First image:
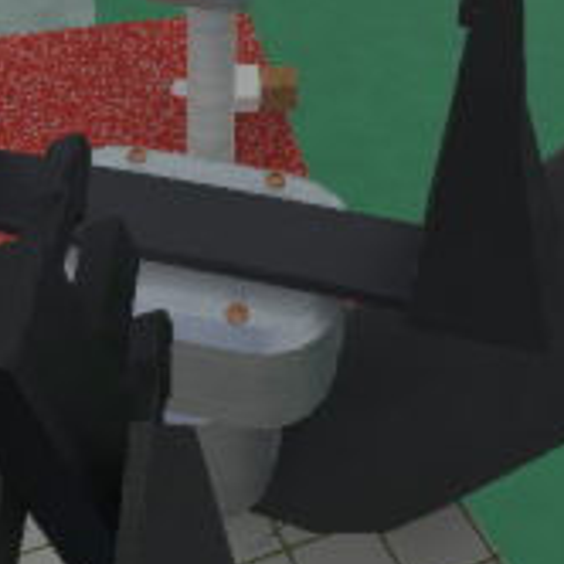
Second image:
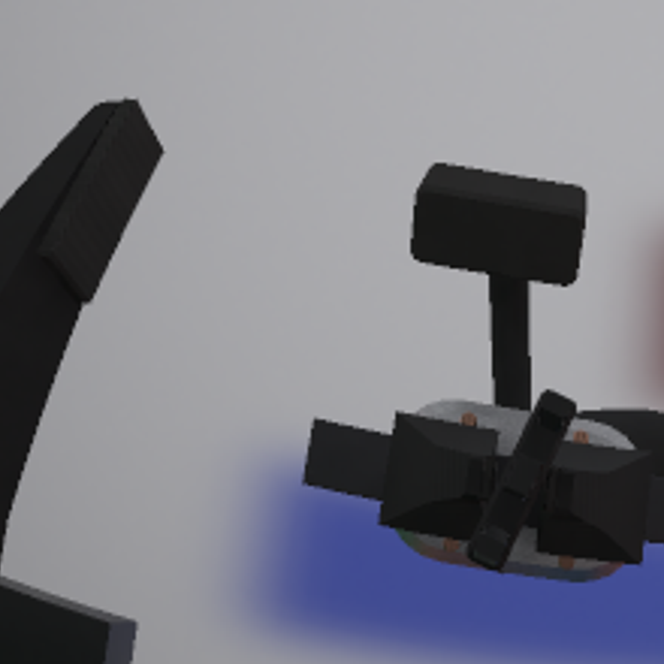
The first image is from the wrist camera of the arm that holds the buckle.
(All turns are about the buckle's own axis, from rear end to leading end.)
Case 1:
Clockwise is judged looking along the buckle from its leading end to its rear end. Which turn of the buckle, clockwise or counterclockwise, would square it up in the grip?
Counterclockwise
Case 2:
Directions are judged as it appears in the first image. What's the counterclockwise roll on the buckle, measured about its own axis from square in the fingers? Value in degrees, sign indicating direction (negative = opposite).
17
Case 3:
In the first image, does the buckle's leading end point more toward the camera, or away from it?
Away
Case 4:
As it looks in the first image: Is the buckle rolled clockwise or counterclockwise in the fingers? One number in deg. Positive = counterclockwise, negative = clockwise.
17
